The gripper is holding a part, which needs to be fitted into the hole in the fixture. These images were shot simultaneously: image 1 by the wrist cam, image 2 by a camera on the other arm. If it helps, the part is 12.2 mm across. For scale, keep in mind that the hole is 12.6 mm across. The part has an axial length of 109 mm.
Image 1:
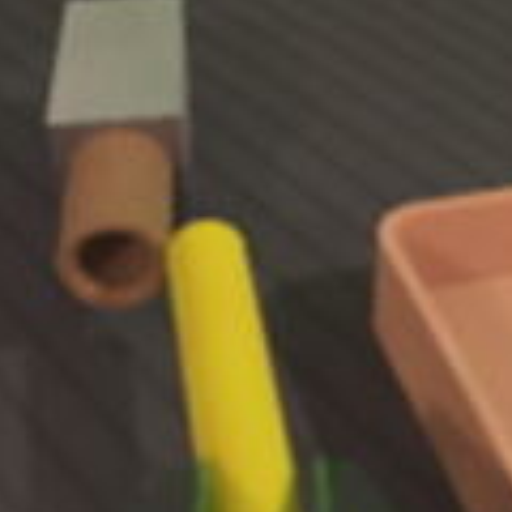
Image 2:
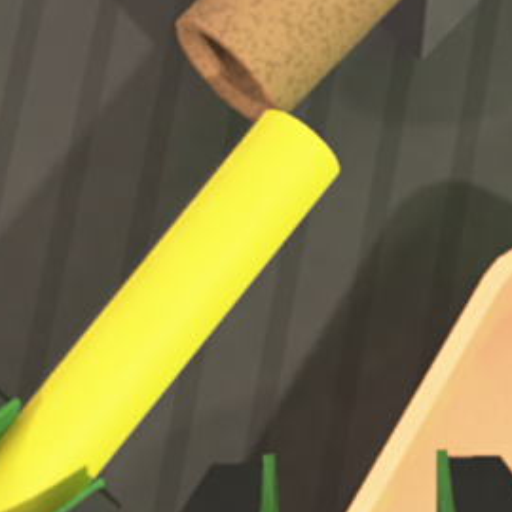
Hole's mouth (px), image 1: x=114, y=266
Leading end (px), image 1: x=205, y=252
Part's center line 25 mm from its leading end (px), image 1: x=224, y=357
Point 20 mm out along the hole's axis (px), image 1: x=109, y=349
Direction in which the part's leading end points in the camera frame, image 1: [-0.14, -0.79, 0.60]
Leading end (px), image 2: x=301, y=143
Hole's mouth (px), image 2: x=226, y=74
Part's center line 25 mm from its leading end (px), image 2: x=184, y=289
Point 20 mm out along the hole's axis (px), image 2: x=122, y=178
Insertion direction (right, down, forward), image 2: [0.67, -0.73, 0.15]
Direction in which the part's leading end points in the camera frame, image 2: [0.60, -0.78, 0.16]
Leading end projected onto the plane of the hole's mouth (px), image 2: x=309, y=135
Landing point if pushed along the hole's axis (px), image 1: x=204, y=246
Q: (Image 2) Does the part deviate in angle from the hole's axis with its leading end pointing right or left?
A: Left
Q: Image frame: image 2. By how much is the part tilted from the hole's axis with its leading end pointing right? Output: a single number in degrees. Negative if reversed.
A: -5.1
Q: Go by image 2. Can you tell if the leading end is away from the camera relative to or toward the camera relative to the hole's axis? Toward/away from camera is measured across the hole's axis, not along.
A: Toward
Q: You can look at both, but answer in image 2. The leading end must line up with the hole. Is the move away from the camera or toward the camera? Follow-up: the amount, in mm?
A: Away, 7.9 mm
